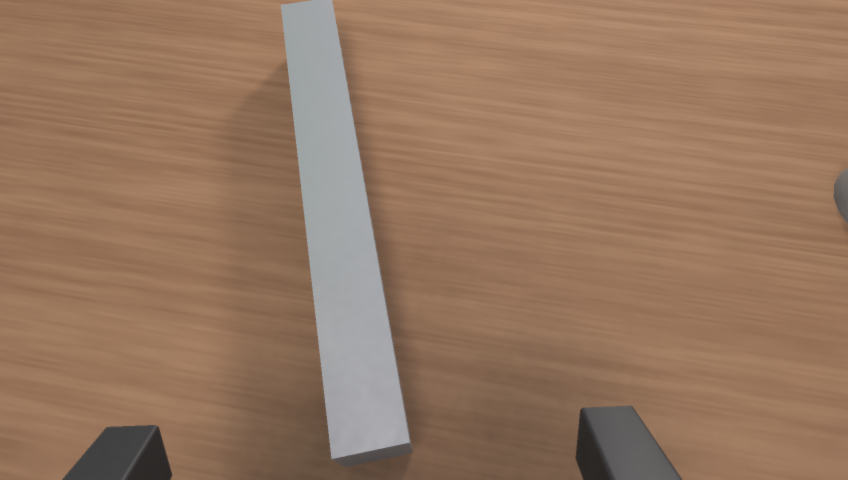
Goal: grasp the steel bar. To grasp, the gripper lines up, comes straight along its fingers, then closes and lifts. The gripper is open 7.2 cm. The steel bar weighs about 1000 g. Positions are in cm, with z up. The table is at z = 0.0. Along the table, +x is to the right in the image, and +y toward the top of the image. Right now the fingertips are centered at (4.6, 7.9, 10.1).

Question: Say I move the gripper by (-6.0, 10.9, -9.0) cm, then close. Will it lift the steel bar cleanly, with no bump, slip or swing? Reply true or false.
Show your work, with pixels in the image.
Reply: Open fingertips: (173, 194) and (348, 187)
Their height above the table: 1.1 cm
Way in: a finger hits the steel bar at (341, 230).
Answer: false

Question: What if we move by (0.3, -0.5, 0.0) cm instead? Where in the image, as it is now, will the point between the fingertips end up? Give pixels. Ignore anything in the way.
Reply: (387, 471)

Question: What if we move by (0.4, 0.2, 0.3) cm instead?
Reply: (394, 431)

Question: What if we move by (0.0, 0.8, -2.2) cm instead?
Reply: (382, 416)

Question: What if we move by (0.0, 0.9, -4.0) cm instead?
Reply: (389, 426)

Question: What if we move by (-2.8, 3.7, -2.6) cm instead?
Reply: (276, 298)

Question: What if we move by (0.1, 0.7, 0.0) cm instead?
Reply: (382, 401)

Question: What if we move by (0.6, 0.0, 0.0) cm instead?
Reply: (405, 443)
